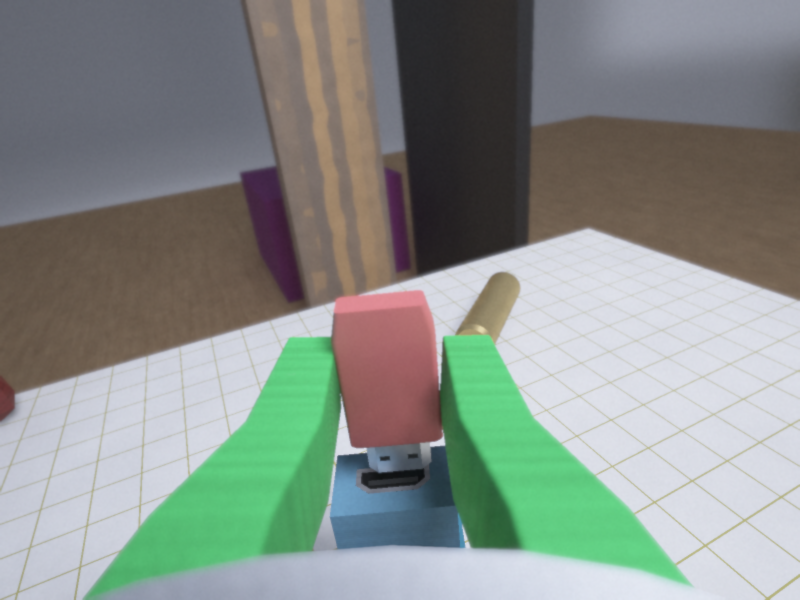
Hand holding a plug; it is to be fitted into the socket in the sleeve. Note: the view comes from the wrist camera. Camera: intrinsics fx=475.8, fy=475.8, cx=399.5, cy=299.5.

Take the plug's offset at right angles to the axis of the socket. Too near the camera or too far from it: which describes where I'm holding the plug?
Too far from it.

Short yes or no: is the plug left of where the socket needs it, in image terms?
No

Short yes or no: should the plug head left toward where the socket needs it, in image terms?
Yes

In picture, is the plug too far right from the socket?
Yes
